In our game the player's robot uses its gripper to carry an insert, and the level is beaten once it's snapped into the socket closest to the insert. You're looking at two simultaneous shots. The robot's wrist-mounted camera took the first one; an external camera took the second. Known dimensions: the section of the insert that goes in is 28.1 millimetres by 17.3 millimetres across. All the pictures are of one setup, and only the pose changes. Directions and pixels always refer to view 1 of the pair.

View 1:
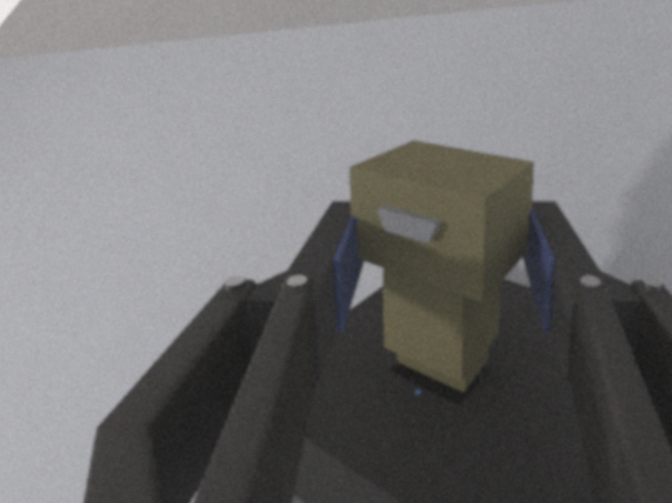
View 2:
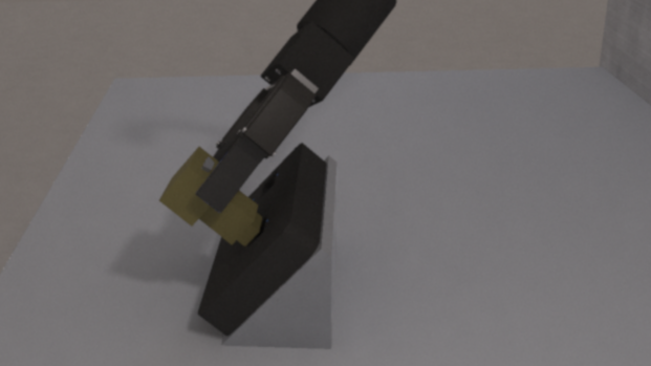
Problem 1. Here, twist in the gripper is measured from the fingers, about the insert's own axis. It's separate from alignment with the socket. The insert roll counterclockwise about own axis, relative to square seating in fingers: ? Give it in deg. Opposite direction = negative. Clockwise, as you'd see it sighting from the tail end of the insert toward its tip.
-31
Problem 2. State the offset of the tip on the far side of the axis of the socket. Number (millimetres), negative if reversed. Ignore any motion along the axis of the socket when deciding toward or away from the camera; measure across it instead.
2
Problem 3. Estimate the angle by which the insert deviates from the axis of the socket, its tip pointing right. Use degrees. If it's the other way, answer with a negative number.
-2
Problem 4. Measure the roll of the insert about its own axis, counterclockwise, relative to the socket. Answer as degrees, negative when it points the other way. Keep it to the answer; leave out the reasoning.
3
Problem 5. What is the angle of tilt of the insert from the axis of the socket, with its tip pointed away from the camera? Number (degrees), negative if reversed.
1

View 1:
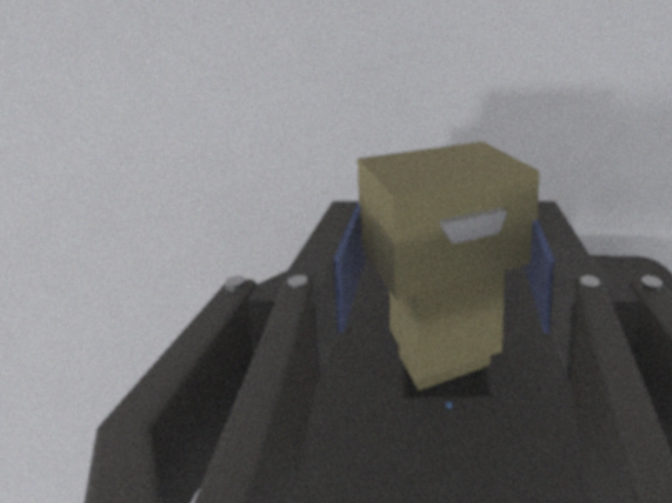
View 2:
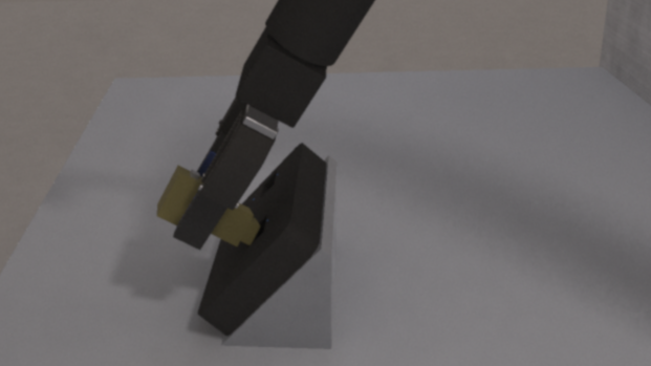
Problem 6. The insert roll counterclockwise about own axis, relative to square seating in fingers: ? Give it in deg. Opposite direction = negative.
25
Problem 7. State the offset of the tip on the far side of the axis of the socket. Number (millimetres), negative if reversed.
2
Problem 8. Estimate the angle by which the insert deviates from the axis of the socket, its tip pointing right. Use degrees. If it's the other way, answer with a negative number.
6
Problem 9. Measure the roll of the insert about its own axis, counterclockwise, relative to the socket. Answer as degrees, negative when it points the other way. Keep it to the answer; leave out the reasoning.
21
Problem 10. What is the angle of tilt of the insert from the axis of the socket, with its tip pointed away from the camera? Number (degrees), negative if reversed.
-10

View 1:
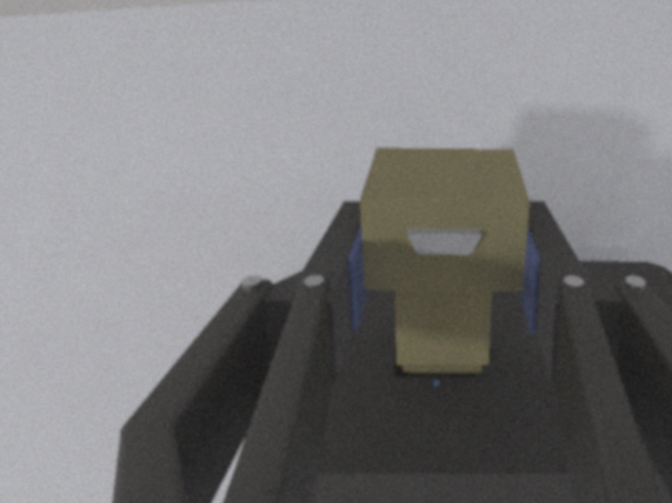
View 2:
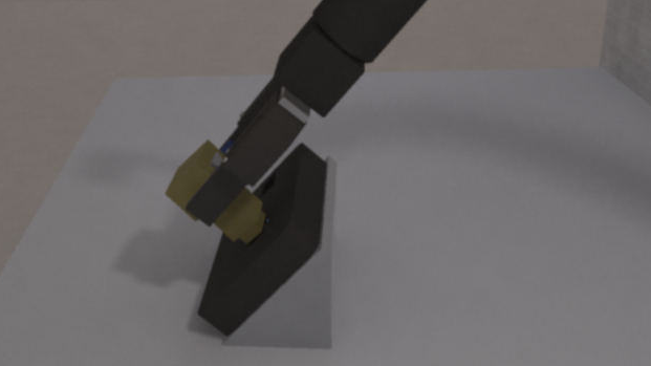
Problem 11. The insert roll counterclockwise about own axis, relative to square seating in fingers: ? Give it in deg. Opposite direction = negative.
0
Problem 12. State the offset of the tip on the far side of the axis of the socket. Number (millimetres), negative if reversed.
0
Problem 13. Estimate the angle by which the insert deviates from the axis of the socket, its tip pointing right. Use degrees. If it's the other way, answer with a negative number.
0
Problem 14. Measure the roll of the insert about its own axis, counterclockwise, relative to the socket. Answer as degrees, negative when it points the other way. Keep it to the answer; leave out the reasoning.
0
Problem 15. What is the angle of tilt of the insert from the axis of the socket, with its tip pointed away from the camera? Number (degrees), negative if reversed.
4
